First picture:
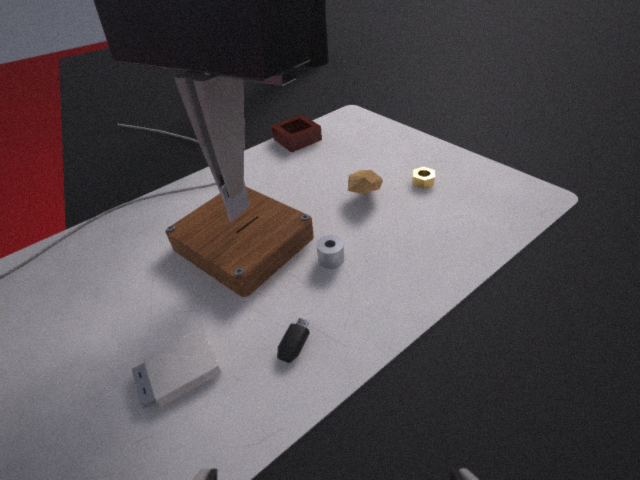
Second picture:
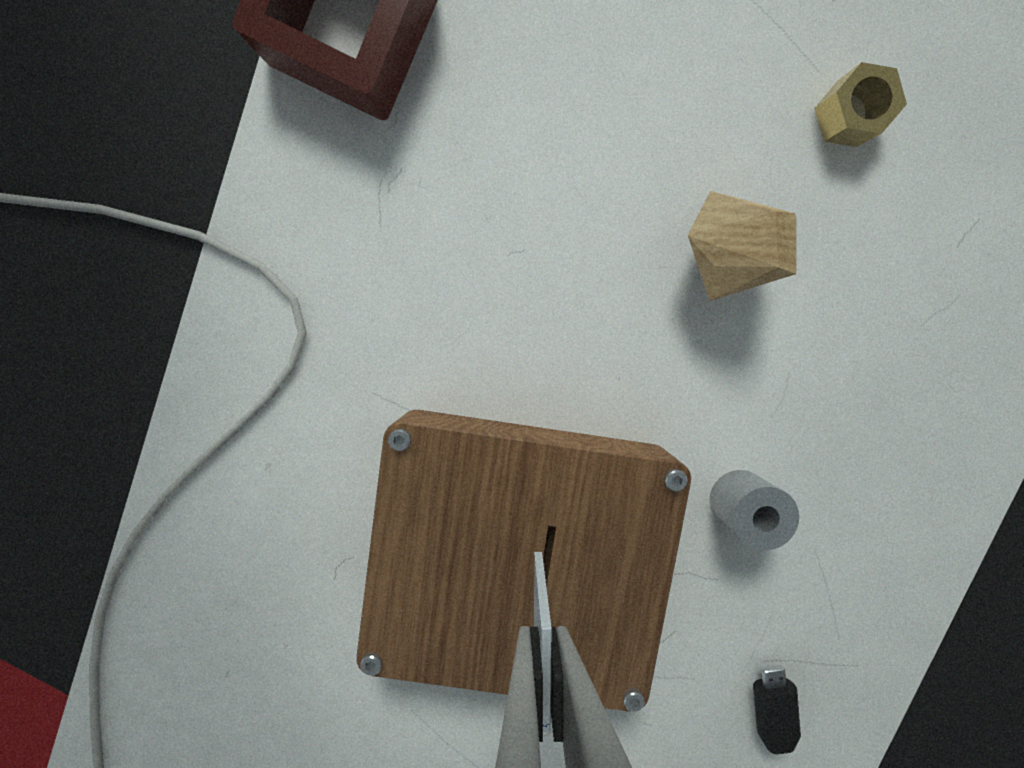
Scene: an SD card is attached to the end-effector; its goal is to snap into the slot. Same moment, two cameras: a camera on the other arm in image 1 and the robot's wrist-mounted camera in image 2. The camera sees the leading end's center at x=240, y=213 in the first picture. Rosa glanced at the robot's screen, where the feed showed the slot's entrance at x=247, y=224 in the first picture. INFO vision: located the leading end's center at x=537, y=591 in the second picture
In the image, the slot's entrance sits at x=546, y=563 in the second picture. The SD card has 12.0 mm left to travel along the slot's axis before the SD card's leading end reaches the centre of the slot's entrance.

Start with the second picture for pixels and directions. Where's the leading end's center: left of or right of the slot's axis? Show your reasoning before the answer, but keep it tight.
Leading end at x=537, y=591, slot at x=546, y=563
Gap along the axis ≈ 12.0 mm
Pushed straight in, it lands at x=535, y=568
Its miss has a component of 11.0 px left
Scale that way ≈ 3.19 px/mm
Offset = 11.0 / 3.19 = 3.4 mm
So: Left
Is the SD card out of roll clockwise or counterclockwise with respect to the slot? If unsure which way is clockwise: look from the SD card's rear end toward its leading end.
Counterclockwise
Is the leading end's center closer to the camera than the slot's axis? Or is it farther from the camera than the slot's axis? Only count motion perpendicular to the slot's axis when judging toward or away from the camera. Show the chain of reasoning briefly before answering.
The second picture: leading end at x=537, y=591, slot at x=546, y=563
The first picture: leading end at x=240, y=213, slot at x=247, y=224
Let g be the gap along the axis, d the offset away from the second picture's camera, and s the offset to the right in the second picture
s ≈ -3.4 mm
In the second picture it looks 7.0 mm out along the axis: 0.49 g + 0.87 d + 0.02 s = 7.0
In the first picture it looks 10.2 mm out along the axis: 0.78 g - 0.47 d - 0.41 s = 10.2
Solving: g = 12.1 mm, d = 1.3 mm
So: Farther
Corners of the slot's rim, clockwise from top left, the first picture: x=235, y=232, x=257, y=216, x=259, y=217, x=237, y=233
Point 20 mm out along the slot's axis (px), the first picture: x=242, y=205
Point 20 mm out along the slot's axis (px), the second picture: x=551, y=603
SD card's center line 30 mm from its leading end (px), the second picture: x=545, y=673
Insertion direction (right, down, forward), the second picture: [0.00, -0.10, 1.00]
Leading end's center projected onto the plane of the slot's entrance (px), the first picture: x=243, y=224
